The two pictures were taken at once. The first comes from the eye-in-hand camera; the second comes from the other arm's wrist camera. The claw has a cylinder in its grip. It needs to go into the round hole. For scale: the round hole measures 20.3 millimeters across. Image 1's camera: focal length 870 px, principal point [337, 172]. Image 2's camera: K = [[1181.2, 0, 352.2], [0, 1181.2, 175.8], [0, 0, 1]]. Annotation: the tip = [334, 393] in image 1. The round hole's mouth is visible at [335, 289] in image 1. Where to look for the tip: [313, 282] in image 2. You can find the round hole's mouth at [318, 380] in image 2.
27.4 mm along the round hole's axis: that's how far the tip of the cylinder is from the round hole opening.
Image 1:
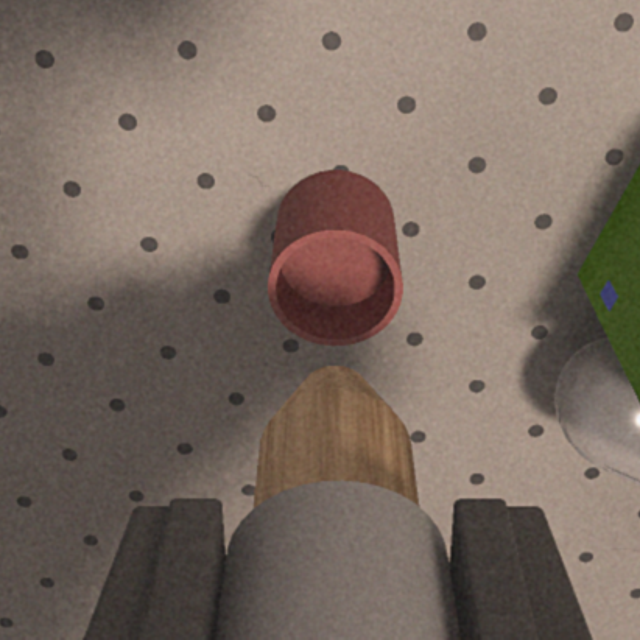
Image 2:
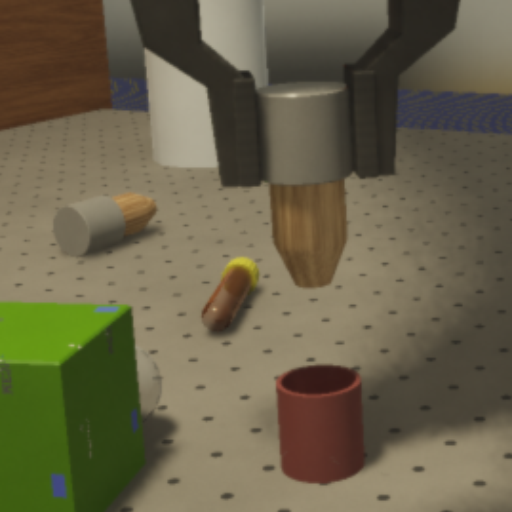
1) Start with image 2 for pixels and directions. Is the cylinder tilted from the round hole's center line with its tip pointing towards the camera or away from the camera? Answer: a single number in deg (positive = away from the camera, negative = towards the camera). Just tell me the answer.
0

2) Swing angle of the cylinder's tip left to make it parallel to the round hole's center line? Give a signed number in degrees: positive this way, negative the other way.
1
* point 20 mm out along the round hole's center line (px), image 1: [335, 361]
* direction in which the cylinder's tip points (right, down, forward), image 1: [-0.01, -0.41, 0.91]
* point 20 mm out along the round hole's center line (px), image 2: [314, 309]
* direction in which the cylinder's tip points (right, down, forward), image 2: [0.05, 0.98, 0.21]
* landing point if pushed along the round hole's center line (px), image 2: [318, 380]
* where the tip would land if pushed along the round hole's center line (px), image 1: [335, 290]
